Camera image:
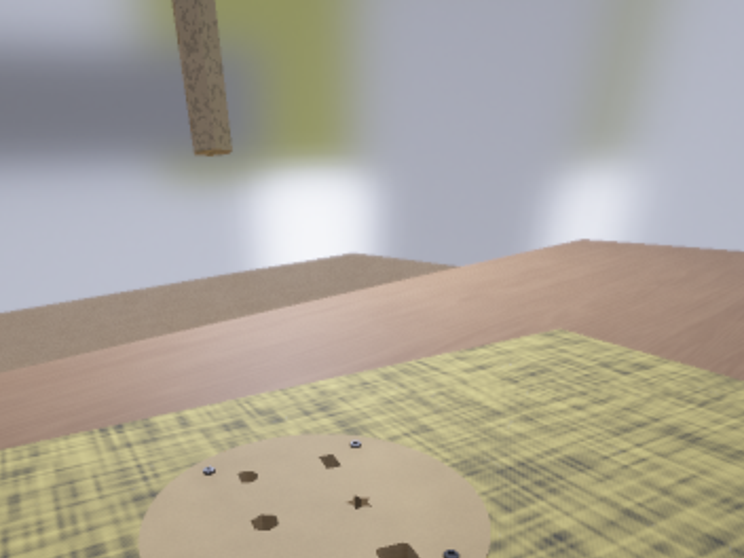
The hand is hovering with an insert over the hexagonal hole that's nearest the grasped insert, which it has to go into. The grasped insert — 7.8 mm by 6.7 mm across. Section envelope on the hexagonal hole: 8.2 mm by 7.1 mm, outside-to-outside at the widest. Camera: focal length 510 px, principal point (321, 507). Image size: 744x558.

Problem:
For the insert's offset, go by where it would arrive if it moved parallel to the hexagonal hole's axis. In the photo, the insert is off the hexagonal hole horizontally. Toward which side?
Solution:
The left side
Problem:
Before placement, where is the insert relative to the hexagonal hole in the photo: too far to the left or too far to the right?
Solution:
It's too far to the left.
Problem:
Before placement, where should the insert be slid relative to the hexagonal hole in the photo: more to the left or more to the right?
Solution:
It should be slid more to the right.
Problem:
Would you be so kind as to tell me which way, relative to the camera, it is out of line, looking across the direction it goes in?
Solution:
Away from the camera
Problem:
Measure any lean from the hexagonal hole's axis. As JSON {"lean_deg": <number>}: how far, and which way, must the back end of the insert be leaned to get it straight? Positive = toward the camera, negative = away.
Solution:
{"lean_deg": 7}
